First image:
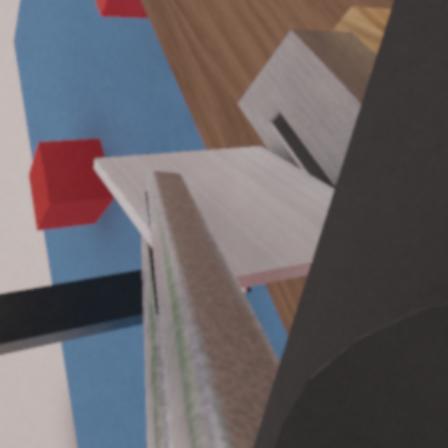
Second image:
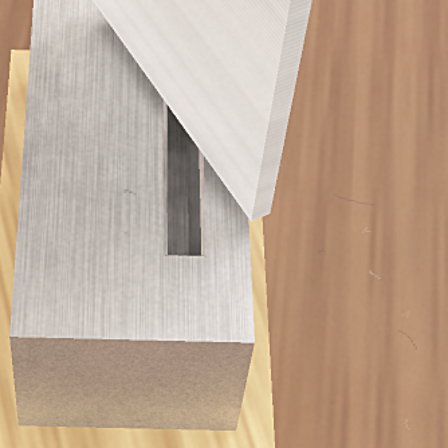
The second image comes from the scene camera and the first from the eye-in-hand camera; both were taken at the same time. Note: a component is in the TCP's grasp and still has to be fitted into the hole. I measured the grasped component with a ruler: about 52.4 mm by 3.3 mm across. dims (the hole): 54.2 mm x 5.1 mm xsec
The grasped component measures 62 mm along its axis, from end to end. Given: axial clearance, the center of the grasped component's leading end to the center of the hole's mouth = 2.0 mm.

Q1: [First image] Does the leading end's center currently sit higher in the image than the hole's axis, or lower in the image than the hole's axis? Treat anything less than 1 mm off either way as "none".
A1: none
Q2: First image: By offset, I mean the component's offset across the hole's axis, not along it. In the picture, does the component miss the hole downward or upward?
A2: It misses downward in the picture.
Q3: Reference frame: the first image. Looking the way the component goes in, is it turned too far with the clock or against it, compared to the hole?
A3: Against it
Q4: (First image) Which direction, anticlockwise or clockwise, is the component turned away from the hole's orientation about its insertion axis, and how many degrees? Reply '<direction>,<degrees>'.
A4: anticlockwise,28
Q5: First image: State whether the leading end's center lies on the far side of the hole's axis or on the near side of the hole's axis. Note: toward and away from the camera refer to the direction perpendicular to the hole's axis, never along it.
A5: near side
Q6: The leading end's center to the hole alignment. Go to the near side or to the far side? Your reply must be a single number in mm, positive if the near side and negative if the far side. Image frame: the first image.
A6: -2
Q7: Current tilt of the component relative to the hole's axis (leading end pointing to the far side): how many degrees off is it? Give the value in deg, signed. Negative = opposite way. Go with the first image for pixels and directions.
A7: 0
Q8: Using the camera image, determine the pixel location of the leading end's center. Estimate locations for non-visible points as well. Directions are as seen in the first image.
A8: x=324, y=188
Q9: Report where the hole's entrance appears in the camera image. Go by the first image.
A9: x=324, y=186
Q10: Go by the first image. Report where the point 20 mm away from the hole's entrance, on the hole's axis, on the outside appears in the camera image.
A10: x=270, y=192
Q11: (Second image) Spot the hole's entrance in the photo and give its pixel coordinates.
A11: x=182, y=117
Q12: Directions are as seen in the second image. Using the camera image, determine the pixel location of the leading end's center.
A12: x=176, y=102
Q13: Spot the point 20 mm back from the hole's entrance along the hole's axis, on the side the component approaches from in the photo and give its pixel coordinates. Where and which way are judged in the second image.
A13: x=191, y=22
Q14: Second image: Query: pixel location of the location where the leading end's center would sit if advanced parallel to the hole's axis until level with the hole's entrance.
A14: x=175, y=111
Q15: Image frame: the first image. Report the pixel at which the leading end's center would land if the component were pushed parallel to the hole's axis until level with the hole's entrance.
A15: x=329, y=188
